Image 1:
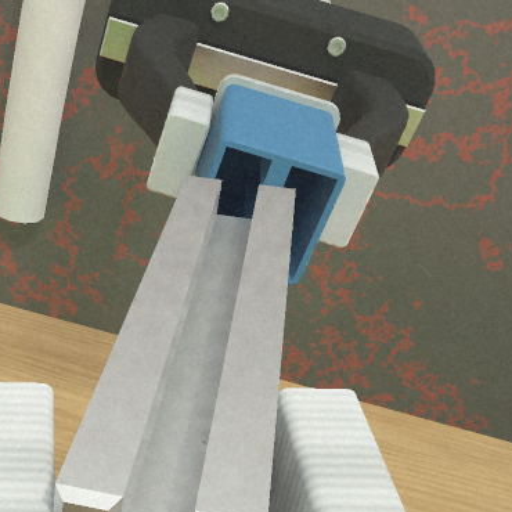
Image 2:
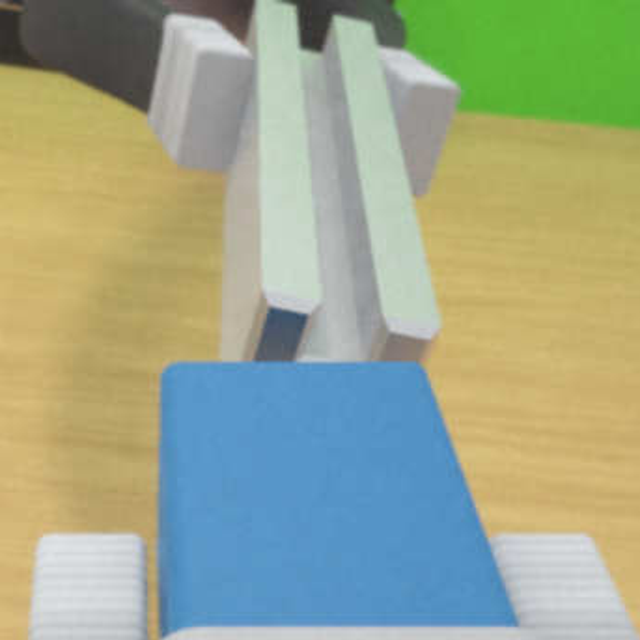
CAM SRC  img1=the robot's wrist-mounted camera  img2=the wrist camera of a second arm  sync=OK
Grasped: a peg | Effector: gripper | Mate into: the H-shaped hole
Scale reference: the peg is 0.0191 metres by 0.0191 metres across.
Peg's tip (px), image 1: [232, 231]
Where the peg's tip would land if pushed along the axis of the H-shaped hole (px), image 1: [234, 203]
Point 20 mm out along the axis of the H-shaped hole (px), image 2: [266, 366]
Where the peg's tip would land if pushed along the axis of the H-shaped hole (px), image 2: [342, 464]
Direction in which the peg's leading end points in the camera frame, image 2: [-0.07, 0.66, -0.74]
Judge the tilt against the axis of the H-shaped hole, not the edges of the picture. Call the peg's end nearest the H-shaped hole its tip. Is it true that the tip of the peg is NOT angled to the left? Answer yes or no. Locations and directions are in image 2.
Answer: no
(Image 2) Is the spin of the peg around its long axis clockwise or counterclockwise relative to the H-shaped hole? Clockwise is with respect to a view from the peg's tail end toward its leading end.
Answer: Counterclockwise
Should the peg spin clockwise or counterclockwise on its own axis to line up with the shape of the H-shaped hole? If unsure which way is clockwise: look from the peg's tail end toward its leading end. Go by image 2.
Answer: Clockwise
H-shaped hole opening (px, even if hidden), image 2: [283, 470]
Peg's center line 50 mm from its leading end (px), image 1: [201, 357]
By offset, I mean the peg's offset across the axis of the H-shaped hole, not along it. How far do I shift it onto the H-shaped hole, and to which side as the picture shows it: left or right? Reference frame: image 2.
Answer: 5.7 mm to the left
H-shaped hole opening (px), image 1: [260, 215]
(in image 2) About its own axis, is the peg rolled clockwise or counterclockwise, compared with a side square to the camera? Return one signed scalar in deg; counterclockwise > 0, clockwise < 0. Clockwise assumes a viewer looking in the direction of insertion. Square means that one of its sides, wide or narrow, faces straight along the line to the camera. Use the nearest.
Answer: 21
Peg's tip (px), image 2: [325, 390]
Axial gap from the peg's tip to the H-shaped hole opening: 13.7 mm
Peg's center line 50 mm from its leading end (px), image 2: [308, 189]
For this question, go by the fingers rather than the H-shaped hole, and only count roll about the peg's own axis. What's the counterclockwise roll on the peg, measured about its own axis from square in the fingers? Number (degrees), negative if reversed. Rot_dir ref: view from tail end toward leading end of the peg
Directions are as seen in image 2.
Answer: -1
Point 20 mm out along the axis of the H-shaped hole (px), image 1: [260, 258]
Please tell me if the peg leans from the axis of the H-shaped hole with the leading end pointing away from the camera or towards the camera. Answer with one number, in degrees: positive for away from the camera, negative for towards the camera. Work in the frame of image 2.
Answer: 1
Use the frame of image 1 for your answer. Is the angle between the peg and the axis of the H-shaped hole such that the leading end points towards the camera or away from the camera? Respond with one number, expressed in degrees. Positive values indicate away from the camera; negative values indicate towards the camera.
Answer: 3
